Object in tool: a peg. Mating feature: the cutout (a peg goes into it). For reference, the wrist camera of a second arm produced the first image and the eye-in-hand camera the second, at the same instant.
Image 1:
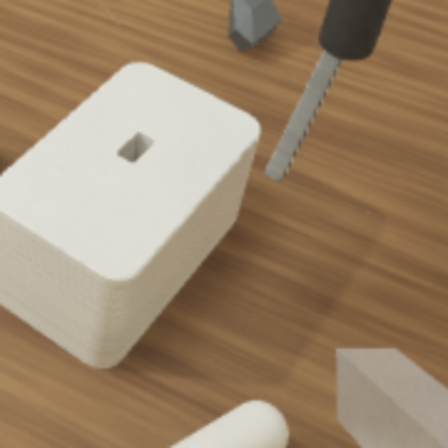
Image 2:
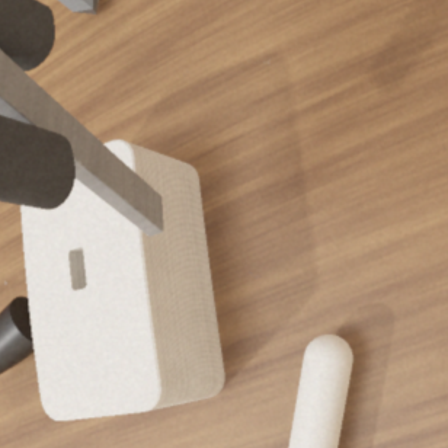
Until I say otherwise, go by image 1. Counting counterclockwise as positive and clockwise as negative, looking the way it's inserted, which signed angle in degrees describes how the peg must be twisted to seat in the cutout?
-7°

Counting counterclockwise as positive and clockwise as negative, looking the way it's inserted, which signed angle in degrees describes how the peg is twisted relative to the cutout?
7°

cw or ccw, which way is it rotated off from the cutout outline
ccw

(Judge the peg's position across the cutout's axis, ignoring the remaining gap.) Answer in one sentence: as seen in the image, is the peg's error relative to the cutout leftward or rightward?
Its error is rightward.

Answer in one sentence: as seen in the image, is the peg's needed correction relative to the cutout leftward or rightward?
Its needed correction is leftward.

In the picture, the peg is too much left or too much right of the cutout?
Too much right

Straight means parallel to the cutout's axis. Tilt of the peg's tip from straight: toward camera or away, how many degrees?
Toward, 16°

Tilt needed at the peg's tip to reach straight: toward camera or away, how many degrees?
Away, 16°

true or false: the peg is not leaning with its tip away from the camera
true

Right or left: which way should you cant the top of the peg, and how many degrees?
Left, 9 degrees

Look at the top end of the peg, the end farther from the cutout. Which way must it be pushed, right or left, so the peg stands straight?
Left

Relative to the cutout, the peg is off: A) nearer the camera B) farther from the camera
A
